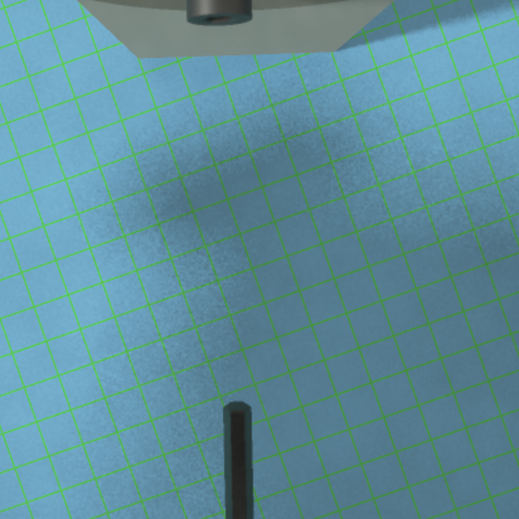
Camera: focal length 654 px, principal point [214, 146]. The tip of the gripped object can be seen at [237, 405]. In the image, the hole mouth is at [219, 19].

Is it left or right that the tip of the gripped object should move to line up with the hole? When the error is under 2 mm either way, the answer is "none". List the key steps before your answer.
Tip at [237, 405], hole at [219, 19]
Gap along the axis ≈ 42.8 mm
Pushed straight in, it lands at [225, 22]
Its miss has a component of 6.0 px right
Scale that way ≈ 9.09 px/mm
Offset = 6.0 / 9.09 = 0.7 mm
=> none

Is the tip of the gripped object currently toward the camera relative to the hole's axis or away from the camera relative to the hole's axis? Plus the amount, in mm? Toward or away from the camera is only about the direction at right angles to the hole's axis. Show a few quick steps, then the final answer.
Tip at [237, 405], hole at [219, 19]
Gap along the axis ≈ 42.8 mm
Pushed straight in, it lands at [225, 22]
Its miss has a component of 3.2 px away from the camera
Scale that way ≈ 1.7 px/mm
Offset = 3.2 / 1.7 = 1.9 mm
=> Away, 1.9 mm

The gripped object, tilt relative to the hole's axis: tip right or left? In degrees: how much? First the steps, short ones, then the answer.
Tip at [237, 405]
10 mm back along its center line: [239, 494]
If it were straight, that would be at [239, 494]
The difference has a component of 0.7 px left
At about 8.95 px/mm, that's 0.7 / 8.95 = 0.1 mm
Its back end leans asin(0.1 / 10) = 1° that way, so its tip points right
=> Right, 1°

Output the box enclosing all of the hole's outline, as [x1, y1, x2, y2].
[203, 16, 235, 22]

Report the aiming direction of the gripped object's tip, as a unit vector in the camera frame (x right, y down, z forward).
[-0.02, -1.00, 0.00]

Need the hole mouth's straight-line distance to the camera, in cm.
7.2 cm

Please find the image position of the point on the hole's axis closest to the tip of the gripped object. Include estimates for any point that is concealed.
[231, 412]
